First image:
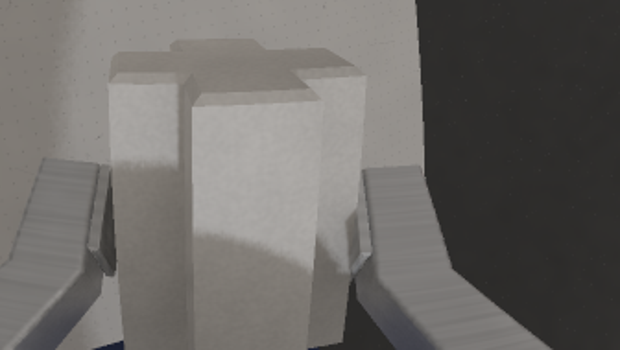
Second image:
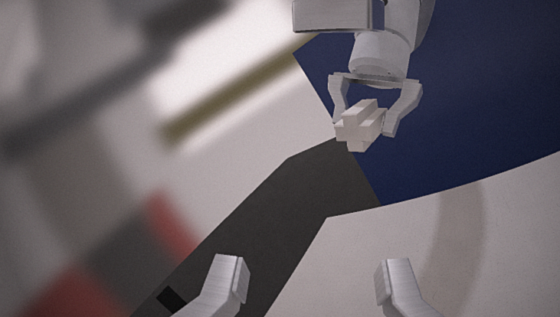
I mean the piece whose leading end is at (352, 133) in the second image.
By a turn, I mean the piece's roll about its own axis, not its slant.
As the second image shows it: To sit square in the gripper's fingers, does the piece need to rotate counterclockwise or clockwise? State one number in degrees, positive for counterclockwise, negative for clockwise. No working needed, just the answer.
-10.6
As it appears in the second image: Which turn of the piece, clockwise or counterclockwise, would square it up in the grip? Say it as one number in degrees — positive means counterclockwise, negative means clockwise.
-10.6
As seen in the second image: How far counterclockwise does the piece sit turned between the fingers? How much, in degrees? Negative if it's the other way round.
10.6
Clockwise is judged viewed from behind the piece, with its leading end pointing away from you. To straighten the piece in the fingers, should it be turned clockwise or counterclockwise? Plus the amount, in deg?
Counterclockwise, 10.6 deg
